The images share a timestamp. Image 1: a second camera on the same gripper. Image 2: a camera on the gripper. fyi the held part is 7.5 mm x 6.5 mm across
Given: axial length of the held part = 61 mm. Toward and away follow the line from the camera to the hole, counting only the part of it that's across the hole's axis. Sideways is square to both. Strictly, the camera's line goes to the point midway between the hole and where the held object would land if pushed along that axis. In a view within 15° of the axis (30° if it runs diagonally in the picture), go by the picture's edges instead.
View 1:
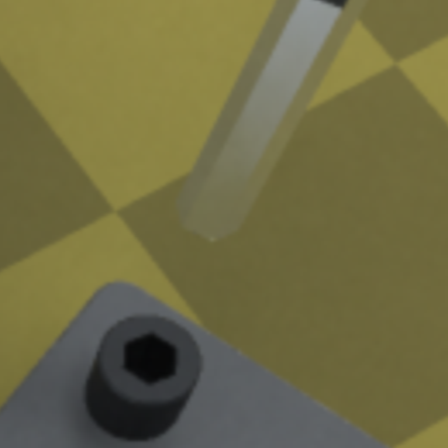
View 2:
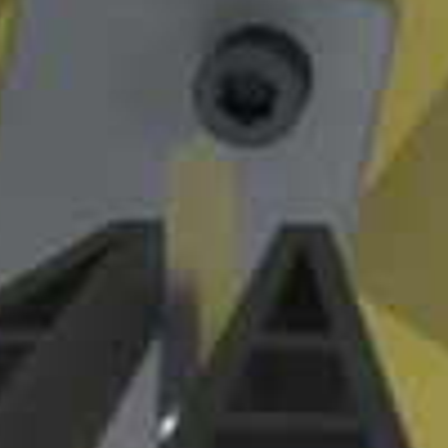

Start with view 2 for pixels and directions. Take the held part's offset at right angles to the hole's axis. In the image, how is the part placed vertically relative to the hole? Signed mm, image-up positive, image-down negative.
+0.7 mm
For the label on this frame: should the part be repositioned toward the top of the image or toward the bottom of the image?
Bottom
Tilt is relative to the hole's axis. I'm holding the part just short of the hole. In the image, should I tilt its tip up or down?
Down
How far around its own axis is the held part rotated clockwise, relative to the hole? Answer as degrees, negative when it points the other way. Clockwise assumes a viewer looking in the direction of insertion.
-12
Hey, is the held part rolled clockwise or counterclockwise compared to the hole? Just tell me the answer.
Counterclockwise
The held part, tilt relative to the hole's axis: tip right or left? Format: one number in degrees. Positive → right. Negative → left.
-11
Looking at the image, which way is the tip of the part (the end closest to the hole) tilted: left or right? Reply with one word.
left
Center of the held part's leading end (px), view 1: (205, 218)
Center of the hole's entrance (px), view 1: (150, 358)
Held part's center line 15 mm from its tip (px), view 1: (262, 110)
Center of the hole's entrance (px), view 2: (246, 97)
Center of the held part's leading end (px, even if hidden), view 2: (200, 163)
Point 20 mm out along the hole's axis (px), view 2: (214, 145)
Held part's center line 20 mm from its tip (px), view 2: (200, 237)
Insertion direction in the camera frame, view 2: [-0.05, -0.26, 0.96]
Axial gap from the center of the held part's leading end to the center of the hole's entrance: 29.0 mm
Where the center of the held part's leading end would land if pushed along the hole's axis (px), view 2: (248, 91)
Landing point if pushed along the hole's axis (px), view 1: (146, 355)
